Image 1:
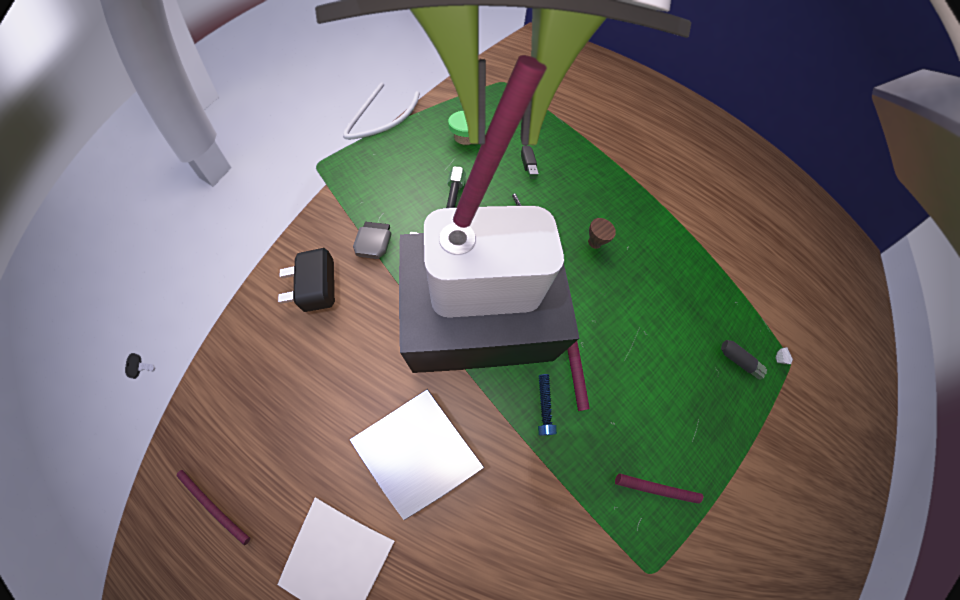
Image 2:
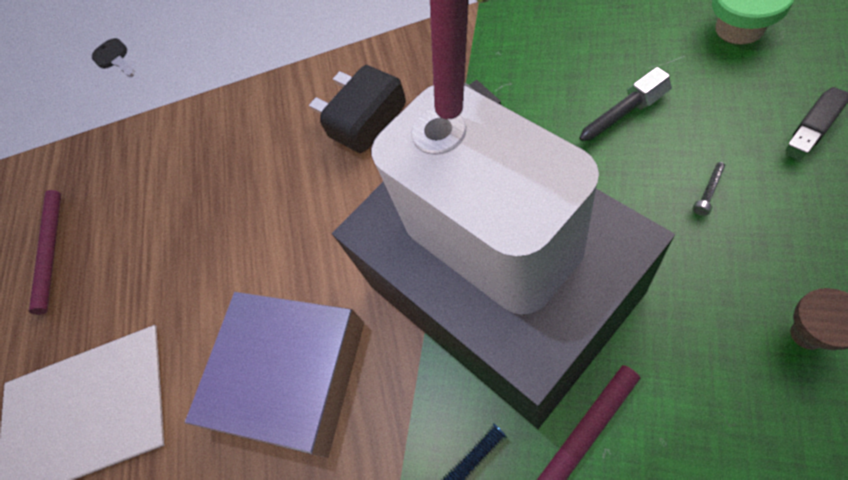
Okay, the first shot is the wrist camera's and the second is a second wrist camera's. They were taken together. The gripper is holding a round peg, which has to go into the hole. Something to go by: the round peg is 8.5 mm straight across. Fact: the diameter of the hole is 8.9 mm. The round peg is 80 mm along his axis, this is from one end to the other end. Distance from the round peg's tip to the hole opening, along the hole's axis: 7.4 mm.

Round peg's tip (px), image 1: [462, 220]
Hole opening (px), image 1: [457, 237]
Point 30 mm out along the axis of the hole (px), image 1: [458, 194]
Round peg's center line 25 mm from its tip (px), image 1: [477, 184]
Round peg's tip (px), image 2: [448, 106]
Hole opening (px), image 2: [438, 128]
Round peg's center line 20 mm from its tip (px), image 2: [448, 64]
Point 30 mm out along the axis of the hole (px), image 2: [418, 54]
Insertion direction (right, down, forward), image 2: [0.20, 0.44, 0.87]
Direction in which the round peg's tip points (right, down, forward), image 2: [0.06, 0.30, 0.95]
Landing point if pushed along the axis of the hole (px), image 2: [452, 123]
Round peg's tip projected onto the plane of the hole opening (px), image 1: [461, 229]
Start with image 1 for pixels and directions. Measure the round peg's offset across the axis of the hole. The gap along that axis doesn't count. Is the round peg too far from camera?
Yes
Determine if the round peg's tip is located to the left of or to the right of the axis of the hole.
Right
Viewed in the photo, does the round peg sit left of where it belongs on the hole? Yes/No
No
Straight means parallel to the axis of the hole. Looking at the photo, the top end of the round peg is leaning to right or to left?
right
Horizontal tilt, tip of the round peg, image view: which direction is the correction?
Right
